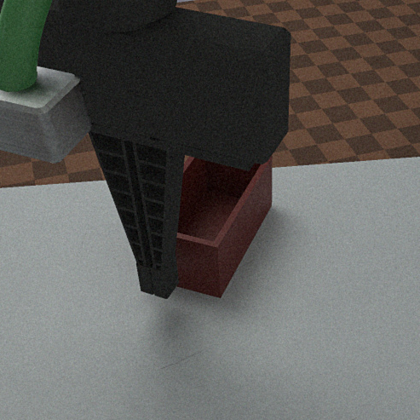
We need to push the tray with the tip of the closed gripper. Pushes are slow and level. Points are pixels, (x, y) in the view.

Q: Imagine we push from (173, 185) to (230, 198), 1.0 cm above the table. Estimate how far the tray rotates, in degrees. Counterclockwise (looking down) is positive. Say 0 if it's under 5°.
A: -31

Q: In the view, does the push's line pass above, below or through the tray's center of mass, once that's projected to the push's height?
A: Above it

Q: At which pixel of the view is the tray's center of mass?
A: (210, 219)

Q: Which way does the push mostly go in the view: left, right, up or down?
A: right
